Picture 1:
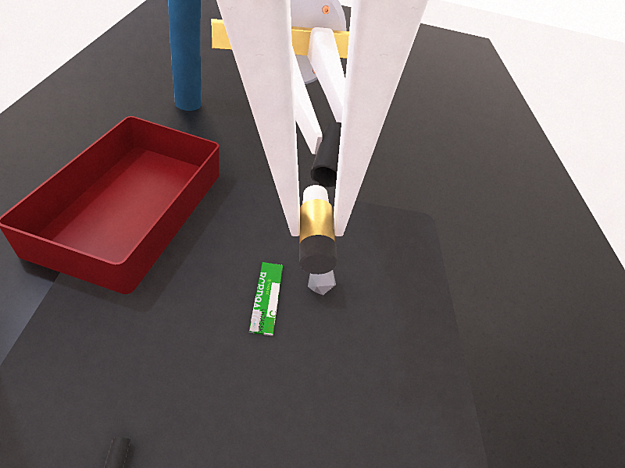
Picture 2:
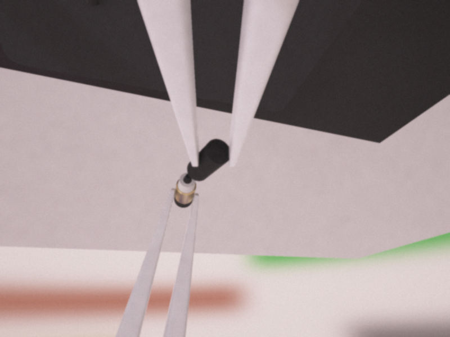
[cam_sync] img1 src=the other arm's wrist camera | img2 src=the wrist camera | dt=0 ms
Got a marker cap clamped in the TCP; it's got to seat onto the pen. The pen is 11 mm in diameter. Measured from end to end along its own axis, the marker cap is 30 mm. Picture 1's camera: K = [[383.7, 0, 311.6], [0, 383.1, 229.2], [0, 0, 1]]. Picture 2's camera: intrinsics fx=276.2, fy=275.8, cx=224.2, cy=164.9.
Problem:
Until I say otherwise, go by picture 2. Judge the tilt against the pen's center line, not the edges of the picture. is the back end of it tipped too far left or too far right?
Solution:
right
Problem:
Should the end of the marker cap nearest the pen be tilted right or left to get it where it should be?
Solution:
right
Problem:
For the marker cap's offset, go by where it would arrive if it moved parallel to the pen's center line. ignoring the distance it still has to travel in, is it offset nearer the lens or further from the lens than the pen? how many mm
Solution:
further from the lens, 2.0 mm
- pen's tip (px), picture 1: (314,184)
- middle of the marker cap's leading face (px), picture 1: (325,176)
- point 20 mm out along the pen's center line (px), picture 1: (313,153)
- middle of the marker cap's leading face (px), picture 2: (197,170)
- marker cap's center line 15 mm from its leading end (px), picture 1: (332,154)
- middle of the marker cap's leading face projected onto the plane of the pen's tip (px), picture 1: (326,187)
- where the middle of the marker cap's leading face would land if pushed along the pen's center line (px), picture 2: (196,174)
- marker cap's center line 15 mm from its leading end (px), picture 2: (207,161)
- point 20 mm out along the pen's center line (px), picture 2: (191,160)
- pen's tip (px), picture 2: (188,175)
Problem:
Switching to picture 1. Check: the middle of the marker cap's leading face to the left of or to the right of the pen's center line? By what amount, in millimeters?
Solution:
4.6 mm right
